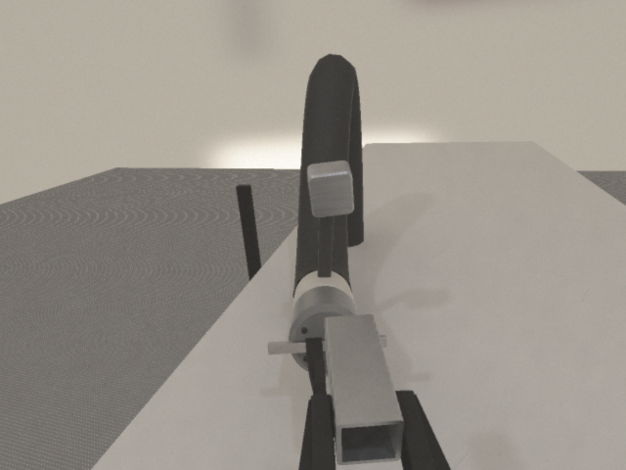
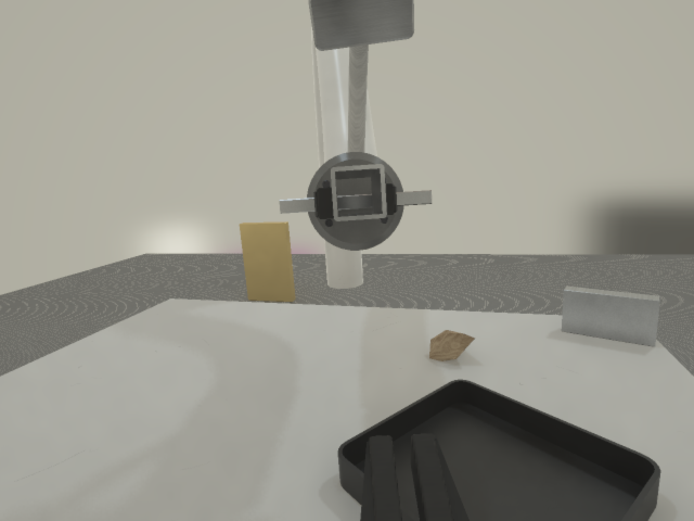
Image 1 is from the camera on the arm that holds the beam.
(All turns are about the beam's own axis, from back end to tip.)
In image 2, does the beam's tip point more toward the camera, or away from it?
toward
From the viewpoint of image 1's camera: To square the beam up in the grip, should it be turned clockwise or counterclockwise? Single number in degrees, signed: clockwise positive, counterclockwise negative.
0
